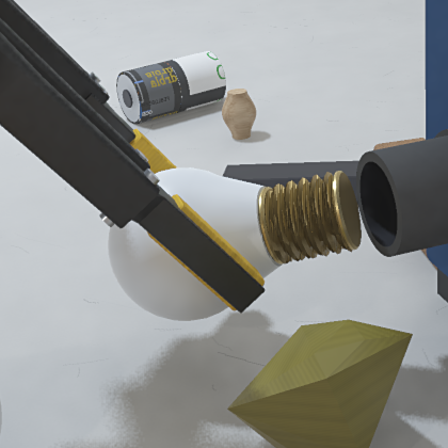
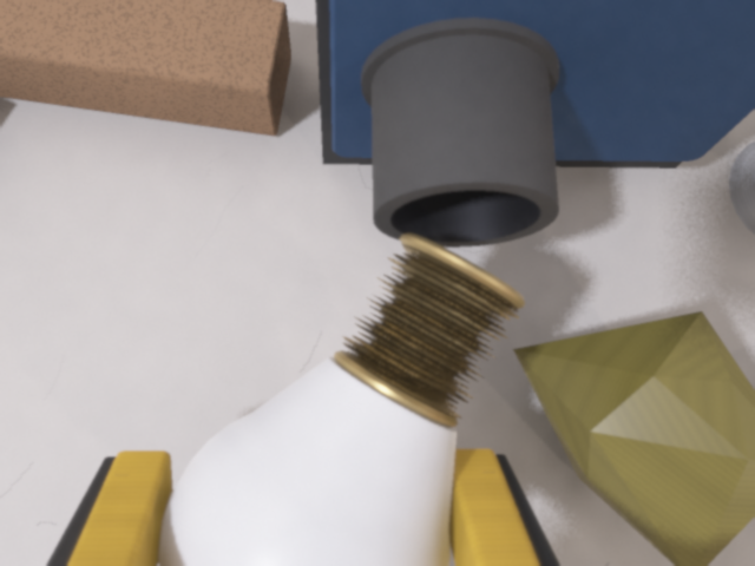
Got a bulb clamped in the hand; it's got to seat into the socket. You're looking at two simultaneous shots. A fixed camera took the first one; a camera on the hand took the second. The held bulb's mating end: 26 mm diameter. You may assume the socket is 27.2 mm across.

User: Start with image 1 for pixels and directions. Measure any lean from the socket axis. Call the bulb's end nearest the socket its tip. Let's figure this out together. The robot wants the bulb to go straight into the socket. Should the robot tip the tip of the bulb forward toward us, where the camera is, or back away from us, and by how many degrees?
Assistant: Back away from us, 33.1 degrees.
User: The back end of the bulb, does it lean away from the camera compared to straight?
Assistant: Yes
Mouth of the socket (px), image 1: [377, 204]
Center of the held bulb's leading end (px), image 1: [350, 209]
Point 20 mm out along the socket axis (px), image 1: [317, 217]
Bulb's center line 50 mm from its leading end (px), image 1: [203, 240]
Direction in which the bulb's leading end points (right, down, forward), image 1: [0.92, -0.20, -0.33]
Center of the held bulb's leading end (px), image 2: [464, 266]
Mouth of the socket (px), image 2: [464, 218]
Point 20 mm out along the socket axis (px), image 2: [469, 326]
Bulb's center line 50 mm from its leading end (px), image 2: [325, 511]
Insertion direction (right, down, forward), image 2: [-0.01, -0.96, 0.27]
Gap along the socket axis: 9.1 mm
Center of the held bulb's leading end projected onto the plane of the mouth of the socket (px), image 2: [462, 218]
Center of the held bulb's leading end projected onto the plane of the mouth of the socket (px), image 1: [377, 203]
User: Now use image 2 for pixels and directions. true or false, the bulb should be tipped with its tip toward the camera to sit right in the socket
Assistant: false
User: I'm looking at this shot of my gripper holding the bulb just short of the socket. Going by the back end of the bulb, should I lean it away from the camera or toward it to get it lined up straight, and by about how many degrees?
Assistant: Toward the camera, 9.8°
